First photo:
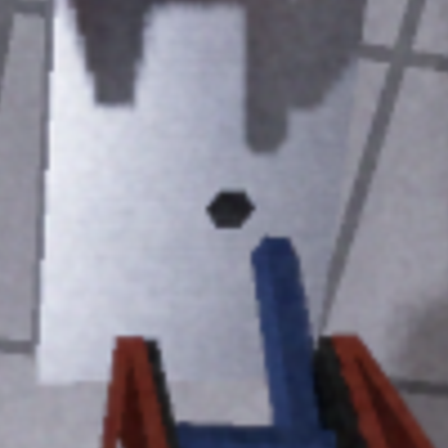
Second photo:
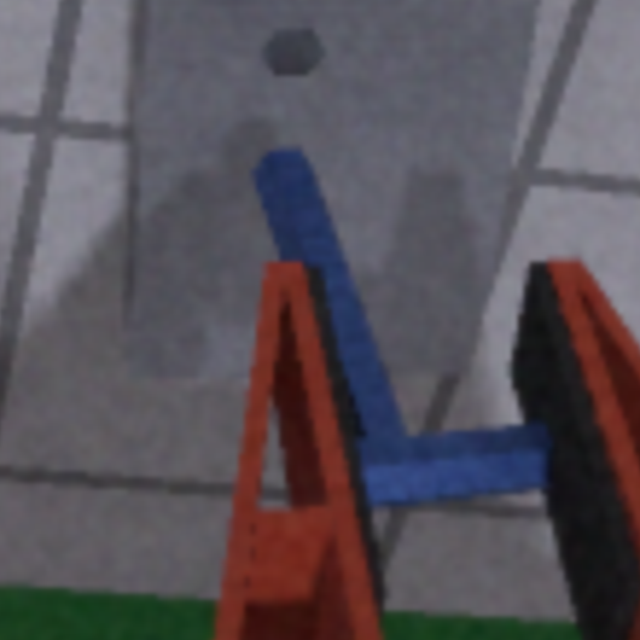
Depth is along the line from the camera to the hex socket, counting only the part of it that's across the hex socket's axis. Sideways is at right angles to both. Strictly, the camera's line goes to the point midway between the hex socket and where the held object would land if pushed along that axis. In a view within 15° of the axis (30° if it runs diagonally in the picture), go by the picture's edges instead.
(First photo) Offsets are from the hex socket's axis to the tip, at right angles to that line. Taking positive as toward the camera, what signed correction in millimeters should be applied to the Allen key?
-1 mm

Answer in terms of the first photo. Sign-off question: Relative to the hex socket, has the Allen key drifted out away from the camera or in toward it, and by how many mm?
In toward the camera, 1 mm

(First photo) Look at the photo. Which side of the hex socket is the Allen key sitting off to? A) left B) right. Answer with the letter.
B

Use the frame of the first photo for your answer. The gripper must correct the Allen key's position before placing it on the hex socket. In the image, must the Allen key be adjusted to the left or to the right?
To the left

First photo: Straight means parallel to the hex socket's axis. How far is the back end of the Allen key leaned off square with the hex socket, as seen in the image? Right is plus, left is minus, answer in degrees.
-6°

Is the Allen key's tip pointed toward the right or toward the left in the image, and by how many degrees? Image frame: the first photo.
Toward the right, 6°

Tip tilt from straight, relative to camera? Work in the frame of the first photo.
3° away from the camera.

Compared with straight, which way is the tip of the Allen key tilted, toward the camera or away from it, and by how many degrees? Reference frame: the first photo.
Away from the camera, 3°

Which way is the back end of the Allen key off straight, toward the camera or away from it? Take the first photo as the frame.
Toward the camera, by 3°.
